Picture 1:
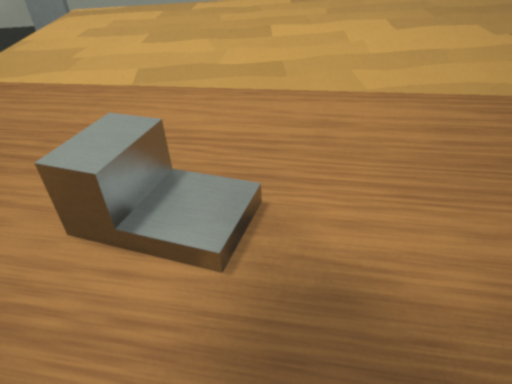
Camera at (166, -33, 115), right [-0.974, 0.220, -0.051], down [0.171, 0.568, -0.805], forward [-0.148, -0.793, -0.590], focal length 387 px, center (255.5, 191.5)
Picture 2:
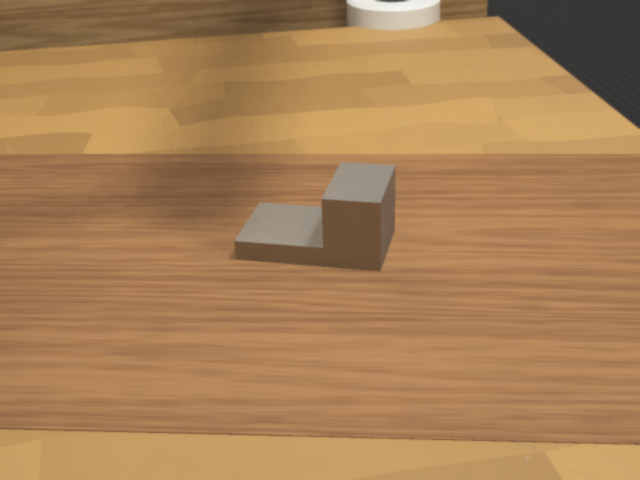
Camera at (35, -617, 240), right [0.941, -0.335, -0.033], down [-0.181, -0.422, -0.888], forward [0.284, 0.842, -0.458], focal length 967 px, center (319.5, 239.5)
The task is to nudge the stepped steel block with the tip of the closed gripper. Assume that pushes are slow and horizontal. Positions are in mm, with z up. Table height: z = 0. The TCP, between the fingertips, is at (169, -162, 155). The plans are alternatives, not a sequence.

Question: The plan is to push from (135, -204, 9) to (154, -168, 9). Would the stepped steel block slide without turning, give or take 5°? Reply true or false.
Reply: false

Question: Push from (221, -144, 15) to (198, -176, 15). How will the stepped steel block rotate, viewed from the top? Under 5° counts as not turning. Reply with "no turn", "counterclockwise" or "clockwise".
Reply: no turn

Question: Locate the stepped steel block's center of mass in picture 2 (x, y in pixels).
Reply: (337, 220)

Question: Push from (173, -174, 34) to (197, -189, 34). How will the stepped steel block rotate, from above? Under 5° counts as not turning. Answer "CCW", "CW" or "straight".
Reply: straight

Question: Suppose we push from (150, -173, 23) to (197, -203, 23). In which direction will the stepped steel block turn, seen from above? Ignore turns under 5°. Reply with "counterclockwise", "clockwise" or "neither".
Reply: counterclockwise

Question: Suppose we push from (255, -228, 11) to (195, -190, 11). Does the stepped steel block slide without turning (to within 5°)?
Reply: Yes
